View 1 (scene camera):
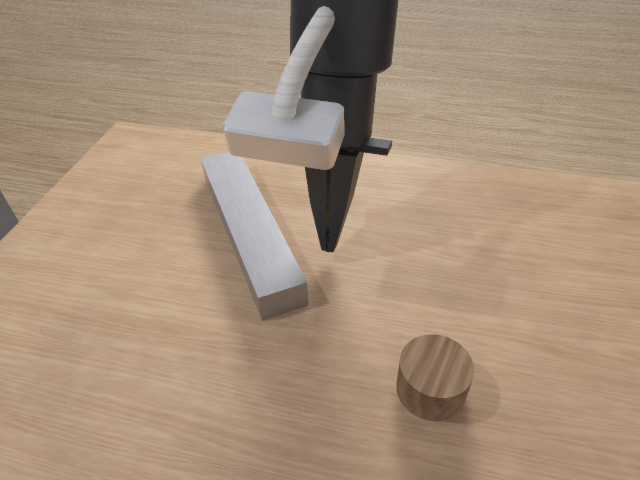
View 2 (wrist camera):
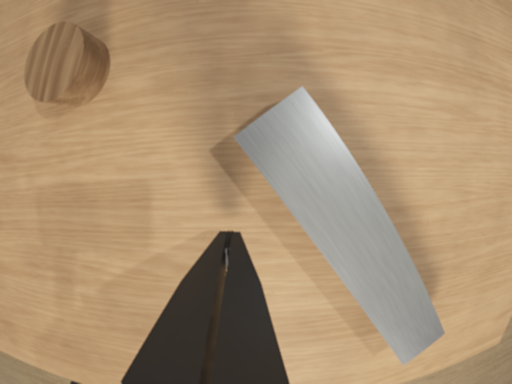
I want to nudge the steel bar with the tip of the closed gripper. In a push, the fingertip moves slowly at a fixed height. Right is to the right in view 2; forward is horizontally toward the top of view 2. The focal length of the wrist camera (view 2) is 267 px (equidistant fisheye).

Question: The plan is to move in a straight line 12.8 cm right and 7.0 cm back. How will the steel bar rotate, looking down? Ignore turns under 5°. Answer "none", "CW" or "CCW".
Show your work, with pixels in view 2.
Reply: The push goes from [230, 239] to [407, 318].
In view 2, it goes mostly right.
The center of mass is at [366, 256].
The push's line passes below the center of mass.
Pushing right, below the center of mass, turns it counterclockwise.
Answer: CCW

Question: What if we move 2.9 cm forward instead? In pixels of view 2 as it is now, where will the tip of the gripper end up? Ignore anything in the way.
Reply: [229, 188]
